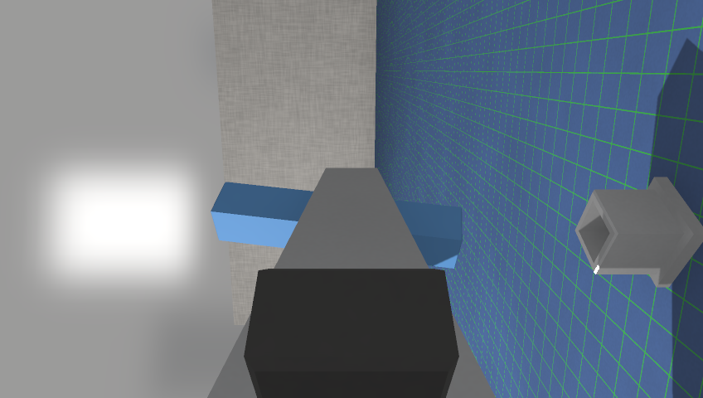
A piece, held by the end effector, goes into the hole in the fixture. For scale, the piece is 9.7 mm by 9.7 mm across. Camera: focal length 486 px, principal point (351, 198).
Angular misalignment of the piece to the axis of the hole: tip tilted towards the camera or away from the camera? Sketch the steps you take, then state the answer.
If it were straight, the piece would be seen about 78° from end-on
It's seen about 83° from end-on
Its tail end leans 83 - 78 = 5° away from the camera, so its tip points towards the camera
Final answer: Towards

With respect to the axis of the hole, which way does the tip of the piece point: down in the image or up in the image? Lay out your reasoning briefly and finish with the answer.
Tip at (458, 238)
50 mm back along its center line: (240, 213)
If it were straight, that would be at (232, 238)
The difference has a component of 25.4 px up in the image
At about 4.43 px/mm, that's 25.4 / 4.43 = 5.7 mm
Its tail end leans asin(5.7 / 50) = 7° that way, so its tip points down in the image
Final answer: Down

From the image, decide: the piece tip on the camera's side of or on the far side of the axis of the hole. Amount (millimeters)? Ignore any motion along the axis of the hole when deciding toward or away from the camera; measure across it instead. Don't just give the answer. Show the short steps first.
Tip at (458, 238), hole at (593, 231)
Gap along the axis ≈ 31.1 mm
Pushed straight in, it lands at (599, 238)
Its miss has a component of 5.8 px towards the camera
Scale that way ≈ 2.24 px/mm
Offset = 5.8 / 2.24 = 2.6 mm
Final answer: 2.6 mm to the camera's side

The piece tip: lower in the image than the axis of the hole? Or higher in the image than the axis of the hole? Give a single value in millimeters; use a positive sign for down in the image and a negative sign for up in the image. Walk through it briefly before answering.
Tip at (458, 238), hole at (593, 231)
Gap along the axis ≈ 31.1 mm
Pushed straight in, it lands at (599, 238)
Its miss has a component of 6.2 px down in the image
Scale that way ≈ 4.49 px/mm
Offset = 6.2 / 4.49 = 1.4 mm
Final answer: 1.4
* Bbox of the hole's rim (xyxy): [578, 200, 609, 263]
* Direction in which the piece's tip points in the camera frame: [0.99, 0.11, -0.10]
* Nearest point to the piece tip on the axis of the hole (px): (456, 231)
